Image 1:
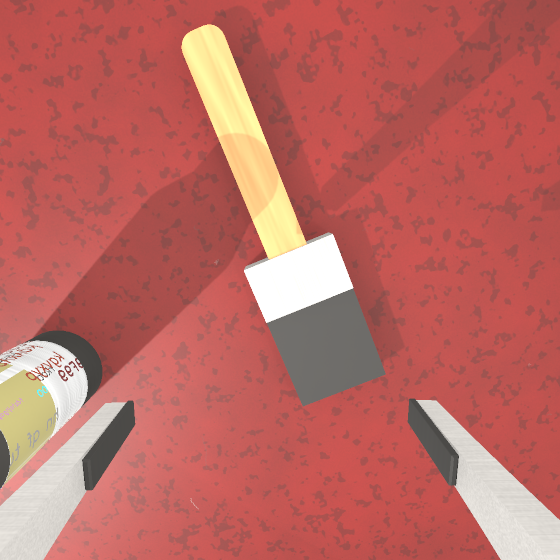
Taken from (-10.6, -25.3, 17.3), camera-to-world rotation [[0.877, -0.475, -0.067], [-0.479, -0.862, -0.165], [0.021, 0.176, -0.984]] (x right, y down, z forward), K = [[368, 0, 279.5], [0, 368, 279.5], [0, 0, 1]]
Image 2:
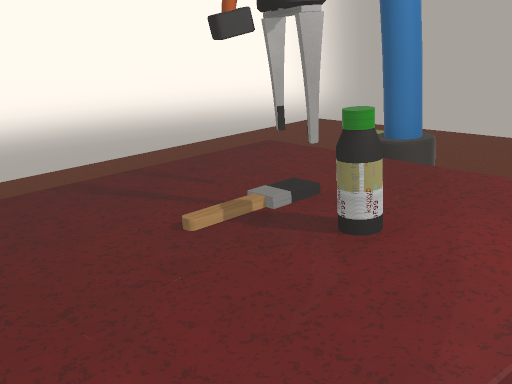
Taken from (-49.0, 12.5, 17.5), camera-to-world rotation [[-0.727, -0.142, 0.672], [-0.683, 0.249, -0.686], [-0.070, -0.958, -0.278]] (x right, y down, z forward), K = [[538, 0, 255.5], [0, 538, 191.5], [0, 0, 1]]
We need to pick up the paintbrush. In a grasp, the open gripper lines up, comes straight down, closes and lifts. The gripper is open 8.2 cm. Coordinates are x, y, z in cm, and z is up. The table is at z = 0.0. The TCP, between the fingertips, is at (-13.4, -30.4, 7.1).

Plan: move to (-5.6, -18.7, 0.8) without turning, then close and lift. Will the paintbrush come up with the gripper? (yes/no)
no
